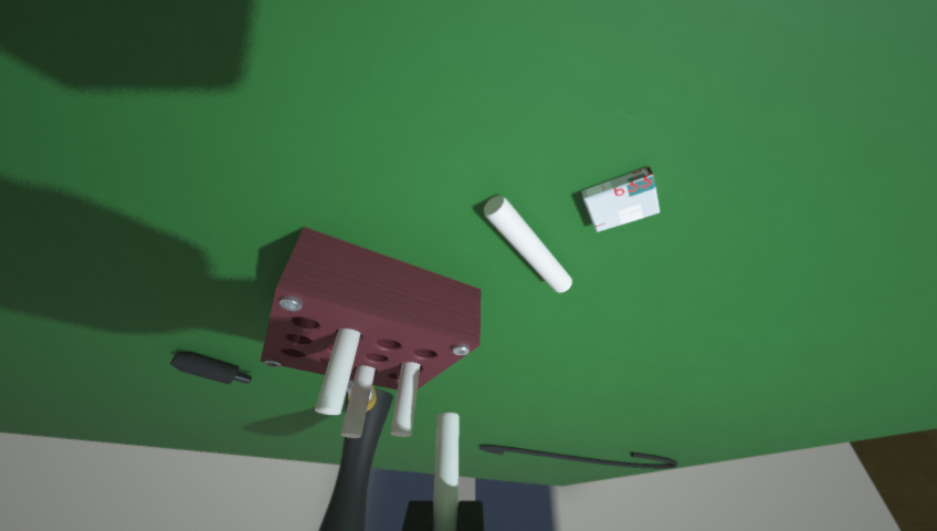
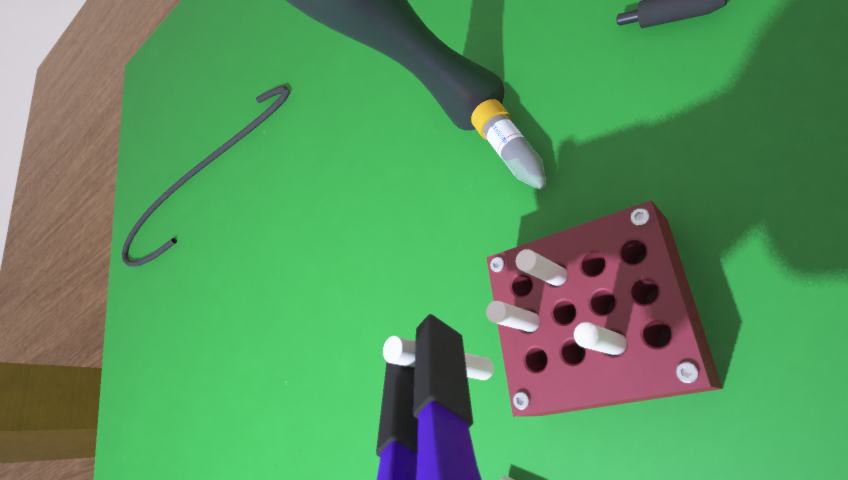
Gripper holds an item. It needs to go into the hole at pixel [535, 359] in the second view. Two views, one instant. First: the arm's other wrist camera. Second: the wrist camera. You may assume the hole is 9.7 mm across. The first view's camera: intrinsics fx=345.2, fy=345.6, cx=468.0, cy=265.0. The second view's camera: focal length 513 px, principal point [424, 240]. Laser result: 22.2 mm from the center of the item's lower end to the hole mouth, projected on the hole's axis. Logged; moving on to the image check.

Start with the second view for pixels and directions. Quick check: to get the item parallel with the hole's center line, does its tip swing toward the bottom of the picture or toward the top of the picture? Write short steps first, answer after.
Tip at [485, 369]
30 mm back along its center line: [434, 358]
If it were straight, that would be at [440, 363]
The difference has a component of 4.4 px toward the top of the picture
At about 3.03 px/mm, that's 4.4 / 3.03 = 1.5 mm
Its rear end leans asin(1.5 / 30) = 3° that way, so its tip points toward the bottom of the picture
Answer: Up
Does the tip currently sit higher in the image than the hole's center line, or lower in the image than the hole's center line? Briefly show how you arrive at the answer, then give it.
Tip at [485, 369], hole at [535, 359]
Gap along the axis ≈ 22.2 mm
Pushed straight in, it lands at [513, 372]
Its miss has a component of 15.9 px toward the bottom of the picture
Scale that way ≈ 2.5 px/mm
Offset = 15.9 / 2.5 = 6.4 mm
Answer: Lower
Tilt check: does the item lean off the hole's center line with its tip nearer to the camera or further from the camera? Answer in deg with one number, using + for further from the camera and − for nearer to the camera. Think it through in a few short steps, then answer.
If it were straight, the item would be seen about 30° from end-on
It's seen about 36° from end-on
Its rear end leans 36 - 30 = 6° further from the camera, so its tip points nearer to the camera
Answer: -6
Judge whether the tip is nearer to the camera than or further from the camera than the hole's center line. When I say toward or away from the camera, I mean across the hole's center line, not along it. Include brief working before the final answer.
The second view: tip at [485, 369], hole at [535, 359]
The first view: tip at [448, 414], hole at [425, 354]
Let g be the gap along the axis, d the offset away from the second view's camera, and s the offset downward in the second view
s ≈ 6.3 mm
In the second view it looks 17.8 mm out along the axis: 0.43 g + 0.9 d - 0.03 s = 17.8
In the first view it looks 20.9 mm out along the axis: 0.92 g + 0.25 d - 0.31 s = 20.9
Solving: g = 22.3 mm, d = 9.3 mm
Answer: Further
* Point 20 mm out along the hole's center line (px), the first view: [419, 404]
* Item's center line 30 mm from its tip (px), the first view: [445, 511]
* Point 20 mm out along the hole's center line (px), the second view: [512, 355]
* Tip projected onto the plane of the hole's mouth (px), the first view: [452, 358]
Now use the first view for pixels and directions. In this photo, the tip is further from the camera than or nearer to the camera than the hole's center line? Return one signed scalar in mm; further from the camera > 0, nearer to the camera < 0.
+1.5
